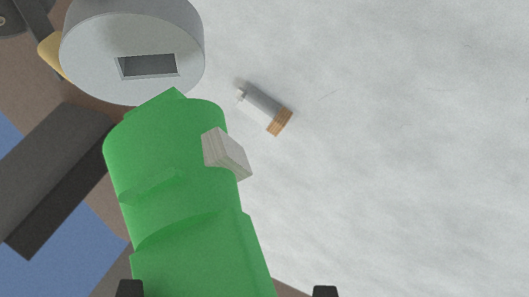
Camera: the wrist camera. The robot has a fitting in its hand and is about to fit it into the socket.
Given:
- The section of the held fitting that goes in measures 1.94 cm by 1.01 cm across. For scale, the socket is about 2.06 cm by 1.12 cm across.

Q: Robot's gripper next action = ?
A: Swing the fitting's tail end 12° left and 2° away from the camera, pivoting on its tip. Turn it 25° clockwise, as seen from its tail end. Move the fitting 3 mm left and 11 mm away from the camera. Then push it straight in.

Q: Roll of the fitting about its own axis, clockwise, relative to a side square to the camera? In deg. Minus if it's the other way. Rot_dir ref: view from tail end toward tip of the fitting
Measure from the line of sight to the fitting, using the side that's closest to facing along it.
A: -26

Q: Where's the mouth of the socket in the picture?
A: (148, 67)

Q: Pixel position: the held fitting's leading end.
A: (157, 106)

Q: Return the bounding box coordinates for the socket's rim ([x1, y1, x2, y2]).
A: [116, 55, 177, 78]

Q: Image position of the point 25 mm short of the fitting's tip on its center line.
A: (174, 174)

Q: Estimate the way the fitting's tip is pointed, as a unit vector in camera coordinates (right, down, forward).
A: [-0.29, -0.79, 0.55]

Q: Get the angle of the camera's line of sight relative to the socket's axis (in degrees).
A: 50

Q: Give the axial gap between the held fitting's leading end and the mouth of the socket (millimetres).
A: 25

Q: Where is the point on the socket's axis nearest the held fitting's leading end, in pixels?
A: (146, 124)

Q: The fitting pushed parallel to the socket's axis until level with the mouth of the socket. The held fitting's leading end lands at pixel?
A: (158, 48)

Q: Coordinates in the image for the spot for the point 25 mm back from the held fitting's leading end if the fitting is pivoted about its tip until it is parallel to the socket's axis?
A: (155, 177)

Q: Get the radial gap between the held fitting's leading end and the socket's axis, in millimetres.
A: 11
